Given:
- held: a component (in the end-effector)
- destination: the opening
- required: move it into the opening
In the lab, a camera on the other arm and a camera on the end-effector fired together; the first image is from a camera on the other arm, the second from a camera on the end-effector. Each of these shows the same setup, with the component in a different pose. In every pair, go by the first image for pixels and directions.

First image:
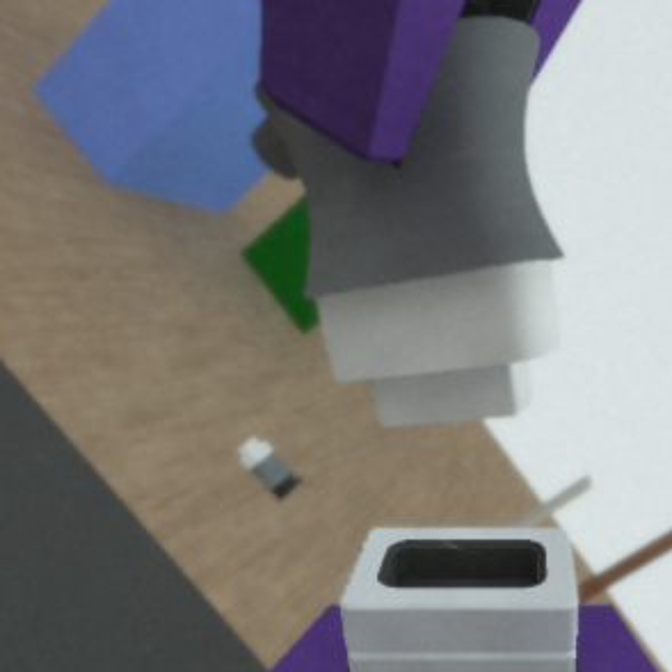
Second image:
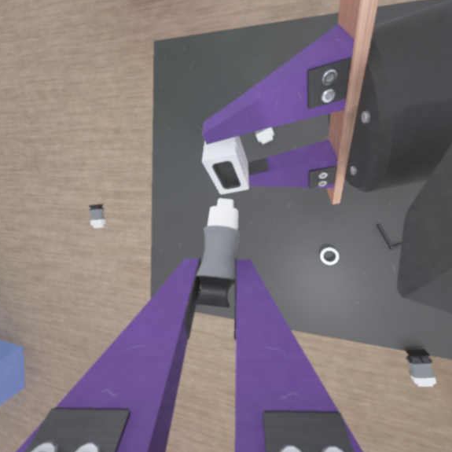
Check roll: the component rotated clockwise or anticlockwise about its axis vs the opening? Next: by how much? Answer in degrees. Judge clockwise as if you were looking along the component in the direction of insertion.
Clockwise, 17°

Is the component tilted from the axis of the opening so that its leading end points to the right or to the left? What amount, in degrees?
Right, 8°

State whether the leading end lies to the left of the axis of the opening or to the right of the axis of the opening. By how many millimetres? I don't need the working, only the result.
Right, 0.1 mm

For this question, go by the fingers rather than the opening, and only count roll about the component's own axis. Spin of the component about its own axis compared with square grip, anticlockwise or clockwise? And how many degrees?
0°

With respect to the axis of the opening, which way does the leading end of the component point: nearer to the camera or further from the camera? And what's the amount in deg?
Nearer, 9°

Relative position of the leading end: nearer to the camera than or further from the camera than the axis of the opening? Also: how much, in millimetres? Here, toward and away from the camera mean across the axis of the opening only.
Nearer, 0.3 mm

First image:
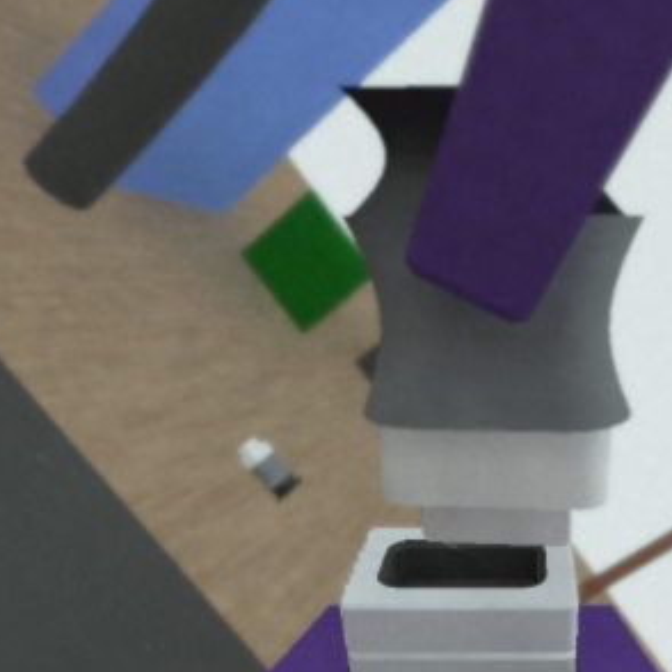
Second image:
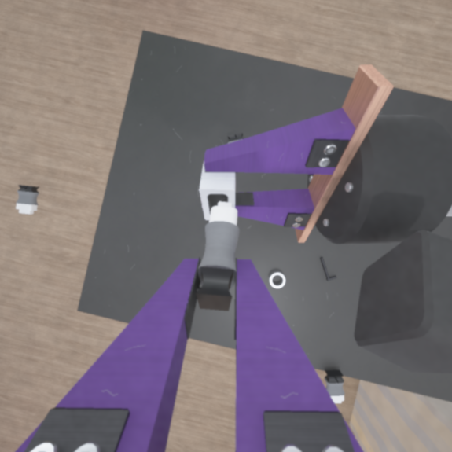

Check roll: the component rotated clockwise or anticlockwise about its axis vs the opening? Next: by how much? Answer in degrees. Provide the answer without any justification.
Clockwise, 4°

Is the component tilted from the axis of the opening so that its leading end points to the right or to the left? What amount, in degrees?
0°

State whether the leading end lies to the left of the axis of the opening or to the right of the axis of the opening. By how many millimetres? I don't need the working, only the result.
Right, 4.7 mm

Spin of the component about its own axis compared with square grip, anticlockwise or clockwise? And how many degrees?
Clockwise, 4°

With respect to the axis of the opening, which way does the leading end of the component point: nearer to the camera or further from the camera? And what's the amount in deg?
Nearer, 3°

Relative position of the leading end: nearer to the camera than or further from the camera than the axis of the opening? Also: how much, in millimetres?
Nearer, 4.7 mm

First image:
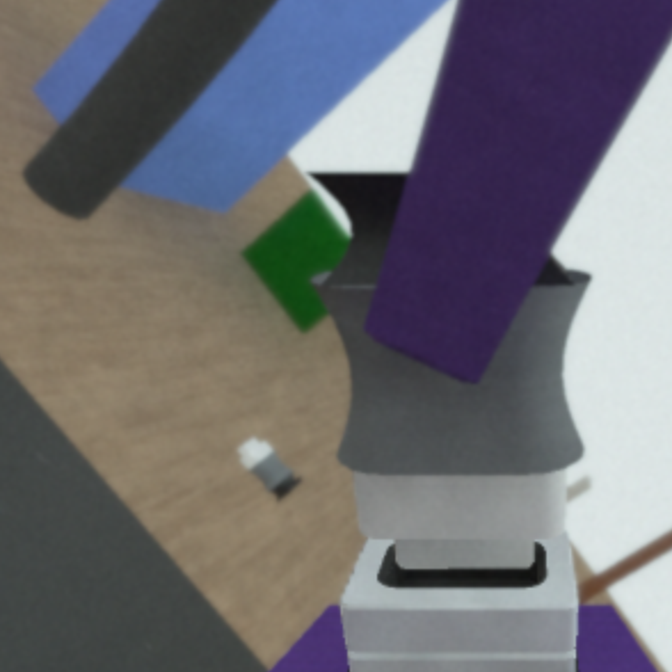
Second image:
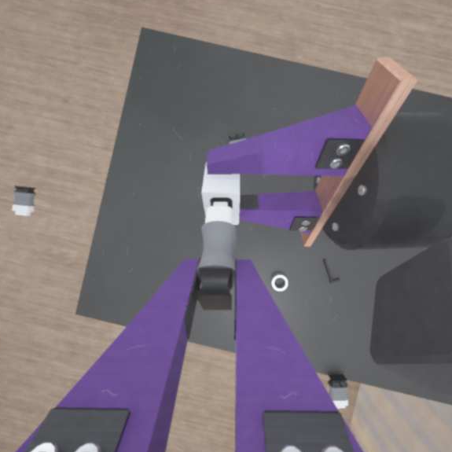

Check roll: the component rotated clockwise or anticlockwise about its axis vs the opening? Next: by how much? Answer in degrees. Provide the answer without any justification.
0°

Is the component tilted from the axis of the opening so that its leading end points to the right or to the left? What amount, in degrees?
0°

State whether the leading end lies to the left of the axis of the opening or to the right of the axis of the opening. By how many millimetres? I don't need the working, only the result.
Right, 0.4 mm

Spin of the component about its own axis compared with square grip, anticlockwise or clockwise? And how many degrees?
0°

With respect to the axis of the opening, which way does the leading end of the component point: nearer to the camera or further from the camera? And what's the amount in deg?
0°

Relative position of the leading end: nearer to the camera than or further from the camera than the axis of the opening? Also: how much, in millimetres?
Further, 0.1 mm
